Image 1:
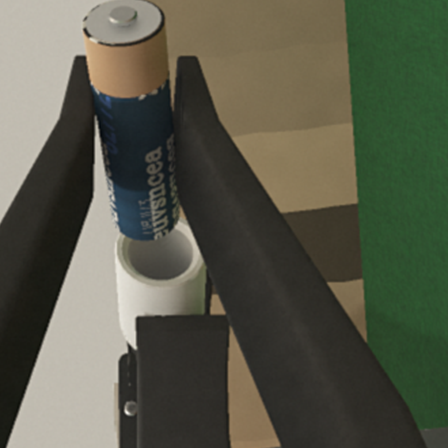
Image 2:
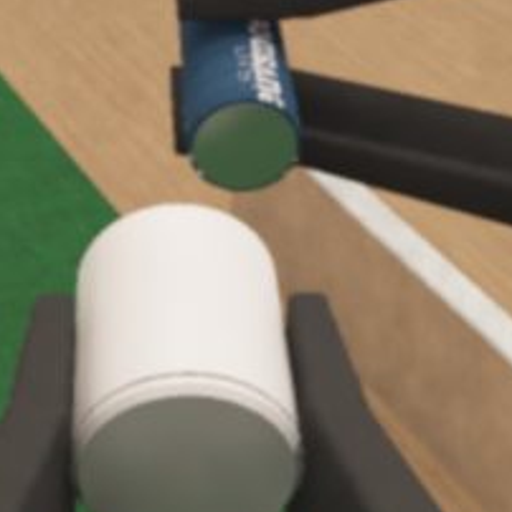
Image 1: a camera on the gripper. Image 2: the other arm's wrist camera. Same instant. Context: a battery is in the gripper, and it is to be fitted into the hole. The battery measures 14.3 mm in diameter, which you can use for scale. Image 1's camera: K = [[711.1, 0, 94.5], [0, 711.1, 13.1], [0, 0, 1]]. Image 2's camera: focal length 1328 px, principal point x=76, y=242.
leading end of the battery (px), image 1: x=145, y=213
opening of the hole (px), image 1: x=160, y=248
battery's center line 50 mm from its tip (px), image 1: x=123, y=19
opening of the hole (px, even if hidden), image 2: x=175, y=283
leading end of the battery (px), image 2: x=244, y=147
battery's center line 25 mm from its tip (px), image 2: x=231, y=45
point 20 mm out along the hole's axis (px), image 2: x=170, y=186
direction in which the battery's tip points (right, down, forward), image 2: [-0.03, 0.63, -0.78]
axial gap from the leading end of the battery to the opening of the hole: 23.5 mm
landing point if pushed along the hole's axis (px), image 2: x=260, y=259
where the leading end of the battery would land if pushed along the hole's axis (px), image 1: x=147, y=282
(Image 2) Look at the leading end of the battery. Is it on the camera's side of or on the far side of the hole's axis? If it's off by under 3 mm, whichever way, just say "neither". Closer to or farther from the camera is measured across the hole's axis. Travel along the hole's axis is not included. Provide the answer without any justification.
neither
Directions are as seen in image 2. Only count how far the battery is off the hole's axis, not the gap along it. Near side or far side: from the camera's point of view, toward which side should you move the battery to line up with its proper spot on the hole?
Far side
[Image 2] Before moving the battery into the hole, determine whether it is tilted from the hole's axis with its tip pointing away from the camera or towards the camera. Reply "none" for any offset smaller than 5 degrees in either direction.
none
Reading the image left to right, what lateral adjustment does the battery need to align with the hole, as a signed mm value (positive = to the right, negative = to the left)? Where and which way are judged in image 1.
+3.1 mm
